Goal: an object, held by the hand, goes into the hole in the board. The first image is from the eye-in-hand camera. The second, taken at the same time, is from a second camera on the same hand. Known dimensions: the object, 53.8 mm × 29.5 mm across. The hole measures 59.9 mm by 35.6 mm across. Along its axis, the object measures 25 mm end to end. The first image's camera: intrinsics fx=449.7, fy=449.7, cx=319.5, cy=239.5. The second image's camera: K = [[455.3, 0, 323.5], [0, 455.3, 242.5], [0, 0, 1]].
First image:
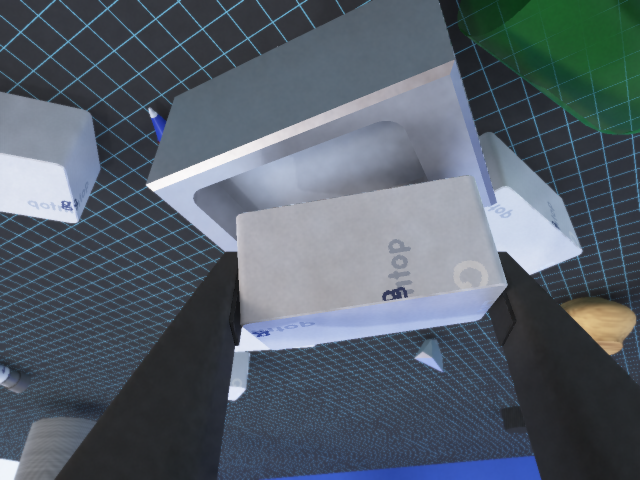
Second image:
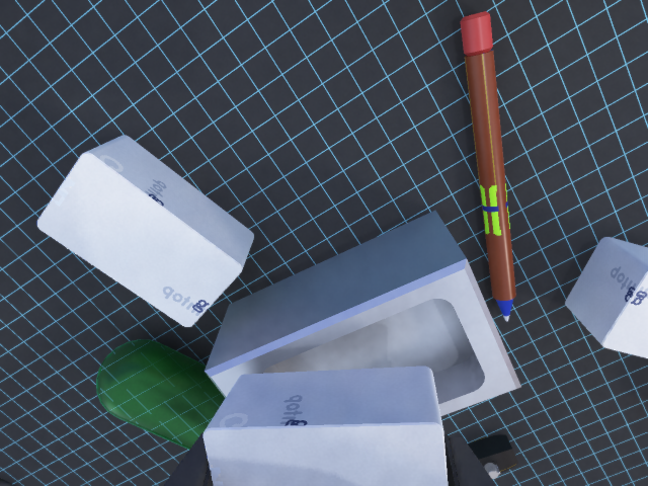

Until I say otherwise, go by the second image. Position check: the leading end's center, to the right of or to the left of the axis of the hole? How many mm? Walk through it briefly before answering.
Leading end at (337, 418), hole at (373, 379)
Gap along the axis ≈ 10.7 mm
Pushed straight in, it lands at (336, 391)
Its miss has a component of 37.3 px to the left
Scale that way ≈ 3.37 px/mm
Offset = 37.3 / 3.37 = 11.1 mm
Answer: left, 11.1 mm
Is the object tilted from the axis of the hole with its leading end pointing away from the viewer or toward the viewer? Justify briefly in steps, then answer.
Leading end at (337, 418)
20 mm back along its center line: (328, 468)
If it were straight, that would be at (339, 481)
The difference has a component of 12.2 px toward the viewer
At about 3.0 px/mm, that's 12.2 / 3.0 = 4.1 mm
Its tail end leans asin(4.1 / 20) = 12° that way, so its leading end points away from the viewer
Answer: away
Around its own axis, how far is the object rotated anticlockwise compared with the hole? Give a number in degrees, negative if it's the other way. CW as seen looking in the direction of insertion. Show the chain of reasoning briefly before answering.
Across its leading end, its midline runs from (245, 420) to (436, 415)
Matched to the hole, that would run from (254, 447) to (428, 385)
So it's rolled about 19° clockwise
Answer: -19
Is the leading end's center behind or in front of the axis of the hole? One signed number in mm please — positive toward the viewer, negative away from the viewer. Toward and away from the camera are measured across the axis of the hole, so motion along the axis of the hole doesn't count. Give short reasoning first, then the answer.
The second image: leading end at (337, 418), hole at (373, 379)
The first image: leading end at (356, 222), hole at (314, 201)
Let g be the gap along the axis, d the offset away from the second image's camera, and s the offset to the right in the second image
s ≈ -11.1 mm
In the second image it looks 9.2 mm out along the axis: 0.65 g + 0.76 d + 0.05 s = 9.2
In the first image it looks 4.9 mm out along the axis: 0.76 g - 0.65 d + 0.08 s = 4.9
Solving: g = 10.7 mm, d = 3.7 mm
Answer: -3.7
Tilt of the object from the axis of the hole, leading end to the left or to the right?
right
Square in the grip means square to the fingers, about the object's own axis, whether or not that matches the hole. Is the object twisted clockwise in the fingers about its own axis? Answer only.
no
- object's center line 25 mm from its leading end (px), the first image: (372, 320)
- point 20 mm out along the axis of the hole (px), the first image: (312, 263)
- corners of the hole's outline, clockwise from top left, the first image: (184, 194), (398, 114), (441, 208), (258, 260)
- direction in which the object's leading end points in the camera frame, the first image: [-0.12, -0.90, 0.42]
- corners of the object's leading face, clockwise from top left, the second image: (236, 373), (432, 364), (440, 463), (253, 465)
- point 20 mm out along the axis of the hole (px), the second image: (380, 432)
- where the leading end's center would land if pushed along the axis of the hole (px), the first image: (354, 190)
